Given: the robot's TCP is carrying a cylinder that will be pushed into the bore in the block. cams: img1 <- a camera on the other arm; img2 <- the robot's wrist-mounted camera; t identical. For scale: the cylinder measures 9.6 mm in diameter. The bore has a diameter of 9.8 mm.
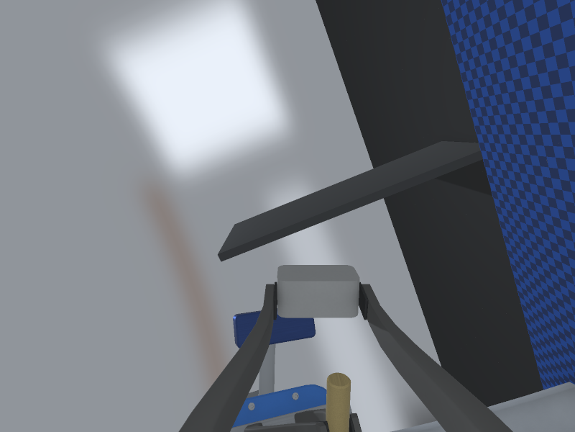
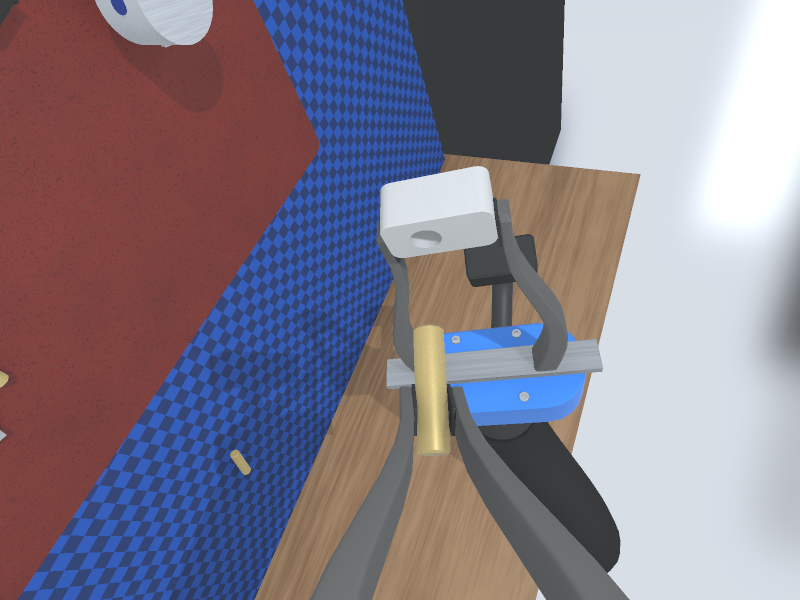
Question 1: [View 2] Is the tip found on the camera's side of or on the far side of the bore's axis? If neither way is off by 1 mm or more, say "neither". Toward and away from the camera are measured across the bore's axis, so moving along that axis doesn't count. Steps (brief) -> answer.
View 2: tip at (428, 329), bore at (425, 239)
View 1: tip at (338, 379), bore at (326, 307)
Let g be the gap along the axis, d the offset away from view 2's camera, and s the offset to the right in view 2
s ≈ -0.3 mm
In view 2 it looks 28.1 mm out along the axis: 0.84 g + 0.54 d = 28.1
In view 1 it looks 5.7 mm across the axis (right is positive): 0.33 d - 0.94 s = 5.7
Solving: g = 22.9 mm, d = 16.4 mm
Answer: far side
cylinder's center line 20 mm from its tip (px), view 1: (337, 422)
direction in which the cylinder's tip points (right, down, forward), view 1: [0.00, -0.98, -0.18]
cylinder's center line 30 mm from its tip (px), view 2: (432, 426)
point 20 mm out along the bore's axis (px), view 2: (428, 298)
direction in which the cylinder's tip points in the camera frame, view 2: [-0.02, -0.91, 0.41]
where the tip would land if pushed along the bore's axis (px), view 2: (425, 265)
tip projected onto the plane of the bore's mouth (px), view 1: (340, 327)
